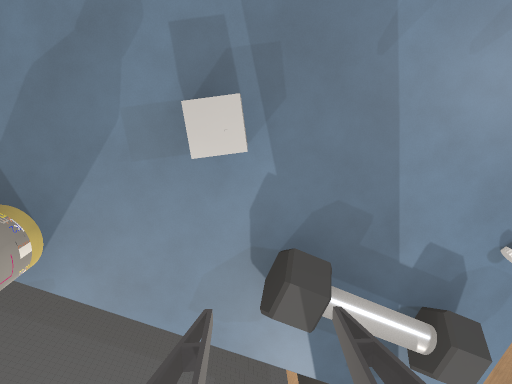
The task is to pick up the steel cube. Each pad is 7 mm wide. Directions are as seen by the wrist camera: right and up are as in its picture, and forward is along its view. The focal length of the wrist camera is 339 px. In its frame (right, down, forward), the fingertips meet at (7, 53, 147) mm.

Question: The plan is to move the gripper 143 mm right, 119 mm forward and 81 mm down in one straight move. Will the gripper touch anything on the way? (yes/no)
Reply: yes

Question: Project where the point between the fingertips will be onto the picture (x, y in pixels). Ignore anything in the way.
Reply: (447, 362)
